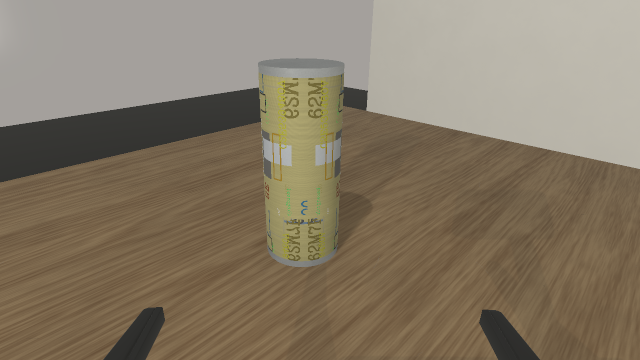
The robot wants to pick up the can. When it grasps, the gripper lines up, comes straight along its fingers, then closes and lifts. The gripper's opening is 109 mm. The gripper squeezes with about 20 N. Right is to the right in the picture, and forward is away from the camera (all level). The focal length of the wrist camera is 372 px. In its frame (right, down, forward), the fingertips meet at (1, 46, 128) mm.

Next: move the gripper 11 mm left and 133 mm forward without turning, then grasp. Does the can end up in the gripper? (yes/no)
yes
